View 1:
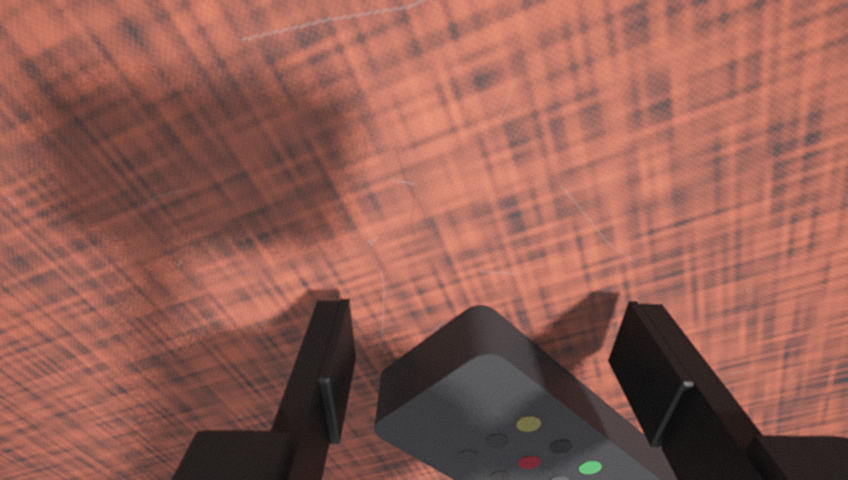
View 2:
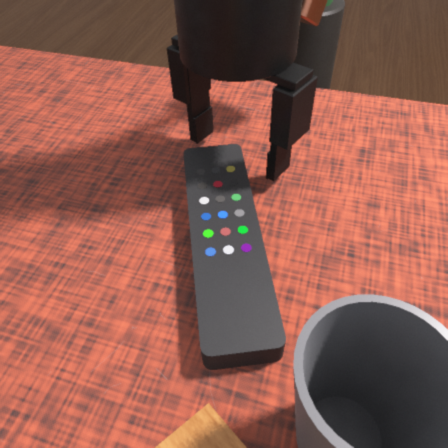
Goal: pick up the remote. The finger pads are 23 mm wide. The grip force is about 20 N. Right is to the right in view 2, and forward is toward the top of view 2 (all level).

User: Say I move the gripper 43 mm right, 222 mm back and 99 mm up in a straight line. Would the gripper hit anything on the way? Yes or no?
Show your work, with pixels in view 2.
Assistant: Path of the gripper's tip: [238, 154] to [386, 350]
Height above the table: 10 mm to 109 mm
After 18 mm, a finger hits the remote at [199, 147].
Answer: Yes
